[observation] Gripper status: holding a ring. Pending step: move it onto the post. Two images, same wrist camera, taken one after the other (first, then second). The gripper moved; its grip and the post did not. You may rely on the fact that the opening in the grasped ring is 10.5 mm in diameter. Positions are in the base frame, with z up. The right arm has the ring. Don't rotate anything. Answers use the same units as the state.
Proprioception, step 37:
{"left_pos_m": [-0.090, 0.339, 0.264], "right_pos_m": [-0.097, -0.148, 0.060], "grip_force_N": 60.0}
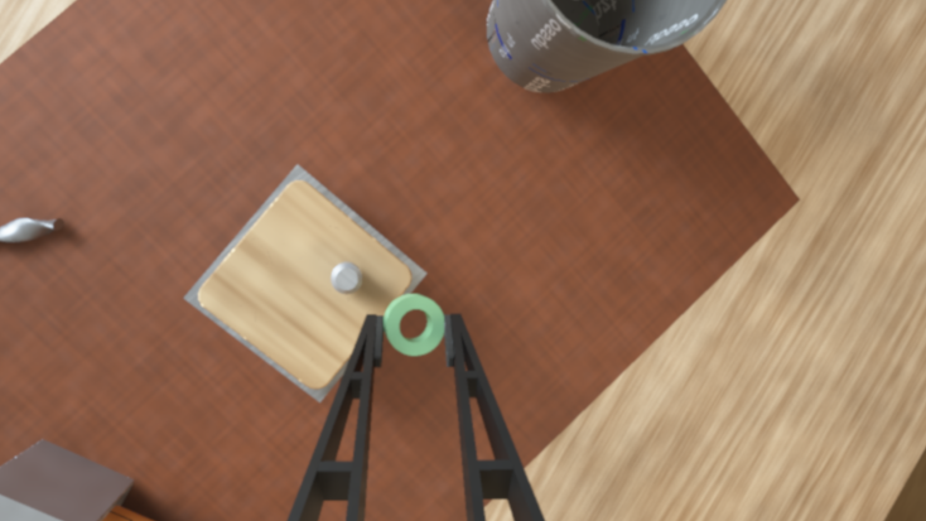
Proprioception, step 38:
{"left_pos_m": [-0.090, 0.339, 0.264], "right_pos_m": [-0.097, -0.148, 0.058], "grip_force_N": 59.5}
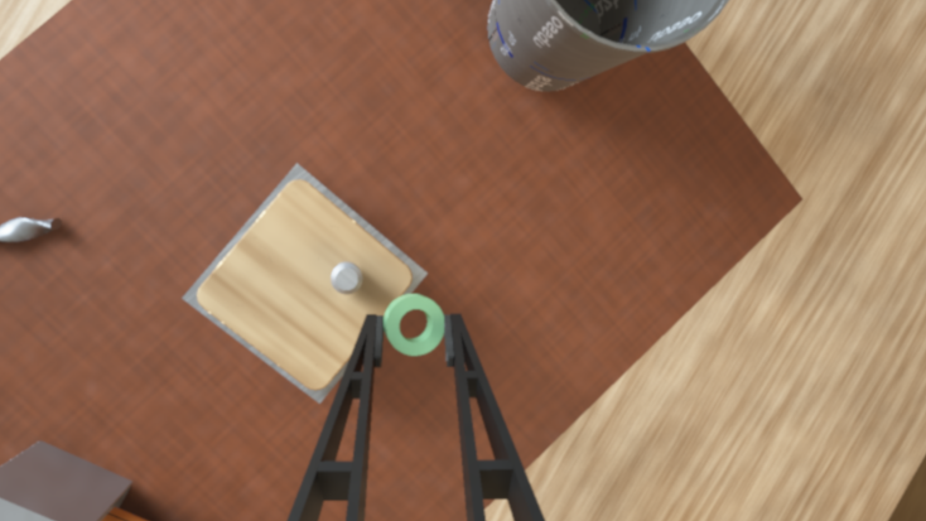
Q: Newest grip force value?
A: 59.5 N
